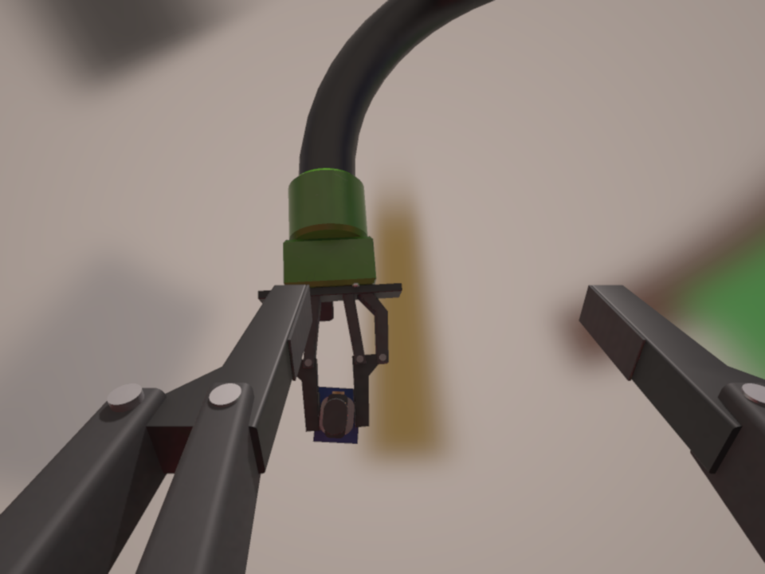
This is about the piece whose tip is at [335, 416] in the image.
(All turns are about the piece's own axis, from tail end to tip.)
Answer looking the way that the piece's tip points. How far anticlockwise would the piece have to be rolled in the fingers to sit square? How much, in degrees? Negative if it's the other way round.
-8
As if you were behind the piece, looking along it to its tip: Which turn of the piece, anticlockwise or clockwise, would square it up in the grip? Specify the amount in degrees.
8° clockwise
